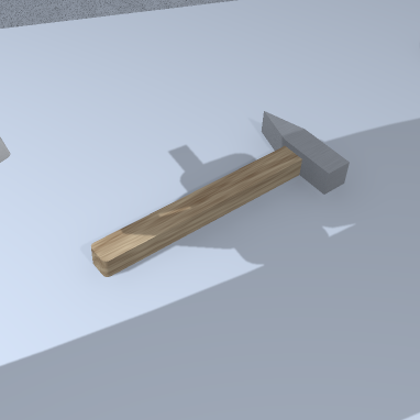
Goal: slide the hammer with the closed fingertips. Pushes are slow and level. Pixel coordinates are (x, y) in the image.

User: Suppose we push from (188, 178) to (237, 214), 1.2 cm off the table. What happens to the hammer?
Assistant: It slides, and turns counterclockwise by about 25° (seen from above).
